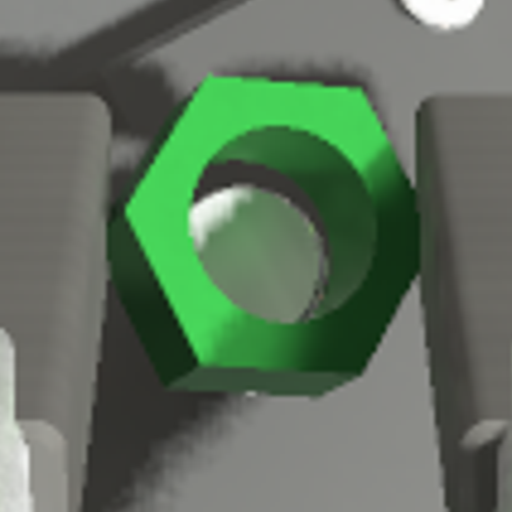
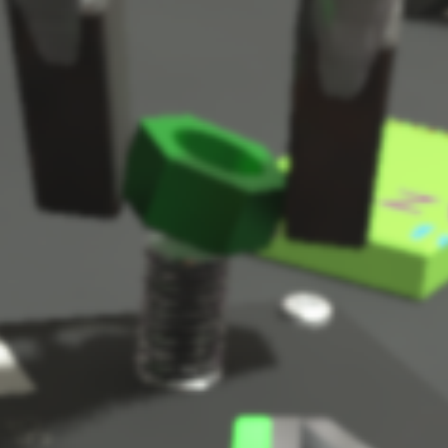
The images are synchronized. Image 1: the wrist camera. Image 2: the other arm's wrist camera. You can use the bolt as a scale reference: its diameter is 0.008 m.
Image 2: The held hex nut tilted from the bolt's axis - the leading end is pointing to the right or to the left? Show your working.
Leading end at [190, 220]
10 mm back along its center line: [231, 119]
If it were straight, that would be at [200, 110]
The difference has a component of 32.4 px to the right
At about 11.55 px/mm, that's 32.4 / 11.55 = 2.8 mm
Its top leans asin(2.8 / 10) = 16° that way, so its leading end points to the left
Answer: Left
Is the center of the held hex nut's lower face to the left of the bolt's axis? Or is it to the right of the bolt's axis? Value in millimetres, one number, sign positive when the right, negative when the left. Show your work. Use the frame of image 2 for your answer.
Leading end at [190, 220], bolt at [189, 243]
Gap along the axis ≈ 2.1 mm
Pushed straight on, it lands at [188, 243]
Its miss has a component of 0.3 px to the left
Scale that way ≈ 11.23 px/mm
Offset = 0.3 / 11.23 = 0.0 mm
Answer: 0.0
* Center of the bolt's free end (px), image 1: [243, 265]
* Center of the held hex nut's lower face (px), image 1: [242, 253]
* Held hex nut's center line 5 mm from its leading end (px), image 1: [272, 231]
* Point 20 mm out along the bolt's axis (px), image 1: [240, 162]
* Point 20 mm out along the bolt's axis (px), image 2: [208, 21]
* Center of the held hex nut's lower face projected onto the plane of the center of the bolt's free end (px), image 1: [242, 262]
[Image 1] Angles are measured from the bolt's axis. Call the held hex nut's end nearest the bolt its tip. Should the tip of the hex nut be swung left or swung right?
It should be swung right.
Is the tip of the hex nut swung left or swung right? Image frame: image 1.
It's swung left.
